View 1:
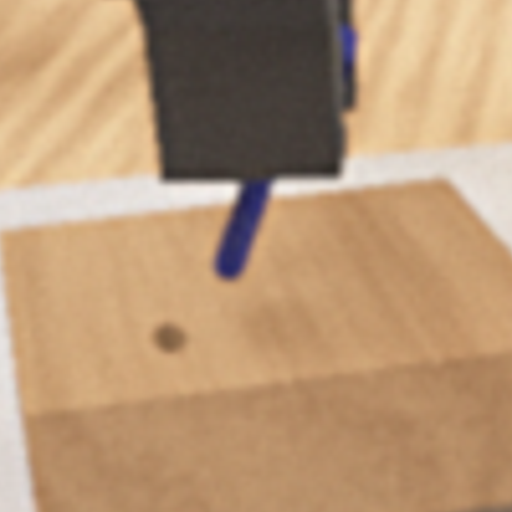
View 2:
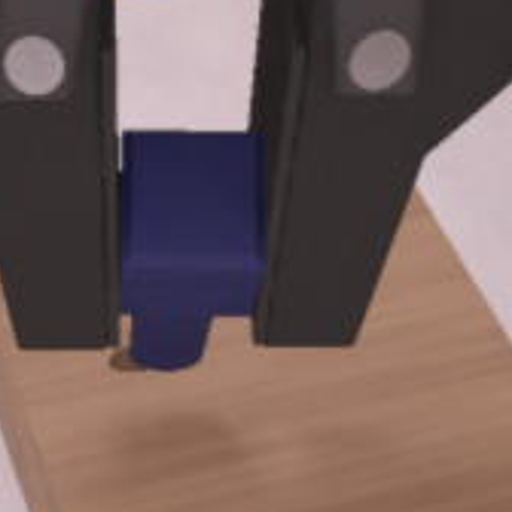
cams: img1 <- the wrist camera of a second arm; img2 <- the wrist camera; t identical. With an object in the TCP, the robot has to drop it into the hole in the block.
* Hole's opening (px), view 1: [168, 337]
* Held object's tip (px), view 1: [227, 268]
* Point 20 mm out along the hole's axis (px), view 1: [158, 207]
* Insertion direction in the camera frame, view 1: [0.06, 0.91, 0.42]
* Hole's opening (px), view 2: [143, 356]
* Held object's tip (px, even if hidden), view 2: [165, 354]
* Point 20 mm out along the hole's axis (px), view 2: [150, 240]
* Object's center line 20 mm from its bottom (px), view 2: [178, 282]
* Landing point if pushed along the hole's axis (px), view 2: [161, 405]
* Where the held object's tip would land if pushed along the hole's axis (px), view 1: [232, 330]
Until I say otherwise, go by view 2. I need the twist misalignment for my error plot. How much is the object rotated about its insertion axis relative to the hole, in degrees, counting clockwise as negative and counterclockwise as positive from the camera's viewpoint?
-17°
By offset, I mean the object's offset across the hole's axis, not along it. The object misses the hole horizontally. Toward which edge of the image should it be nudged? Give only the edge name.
left
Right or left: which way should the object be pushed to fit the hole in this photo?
It should be pushed to the left.
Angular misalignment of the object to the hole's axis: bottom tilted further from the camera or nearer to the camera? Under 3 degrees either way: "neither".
Further
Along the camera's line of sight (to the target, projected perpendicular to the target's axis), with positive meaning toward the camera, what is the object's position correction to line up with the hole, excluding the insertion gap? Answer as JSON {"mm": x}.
{"mm": -8.6}
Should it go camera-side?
No.
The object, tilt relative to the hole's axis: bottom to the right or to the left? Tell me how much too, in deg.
Left, 2 degrees
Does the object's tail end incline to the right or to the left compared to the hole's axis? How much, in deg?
Right, 2 degrees
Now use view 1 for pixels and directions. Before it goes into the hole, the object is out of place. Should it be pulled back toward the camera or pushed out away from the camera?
Pulled back
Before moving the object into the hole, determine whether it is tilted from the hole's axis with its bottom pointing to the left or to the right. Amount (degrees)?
Left, 21 degrees
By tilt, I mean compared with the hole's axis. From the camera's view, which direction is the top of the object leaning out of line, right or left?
Right
